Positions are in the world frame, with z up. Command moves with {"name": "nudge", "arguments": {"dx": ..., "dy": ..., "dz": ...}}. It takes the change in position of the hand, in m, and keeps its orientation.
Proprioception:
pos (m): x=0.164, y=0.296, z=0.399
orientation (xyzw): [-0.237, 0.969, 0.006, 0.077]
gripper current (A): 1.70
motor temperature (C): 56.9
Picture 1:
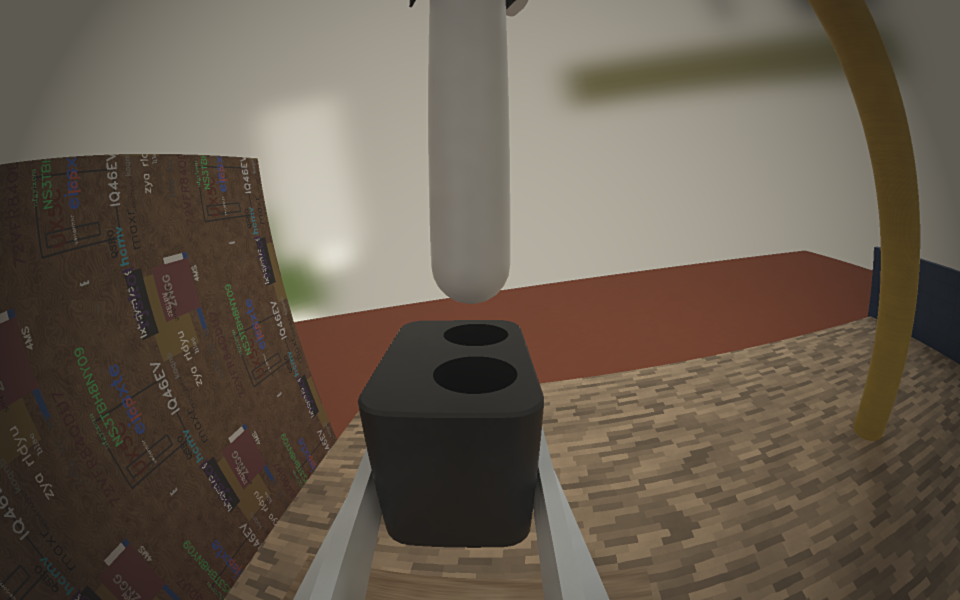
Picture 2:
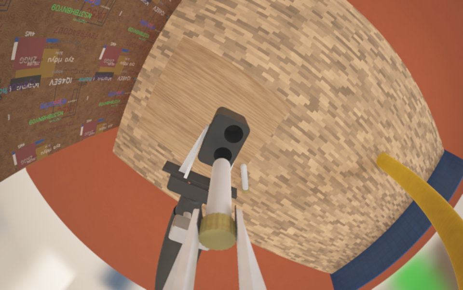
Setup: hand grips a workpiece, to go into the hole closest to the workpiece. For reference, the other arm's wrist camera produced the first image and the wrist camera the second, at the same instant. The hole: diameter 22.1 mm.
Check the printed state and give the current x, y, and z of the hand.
x=0.164, y=0.296, z=0.399
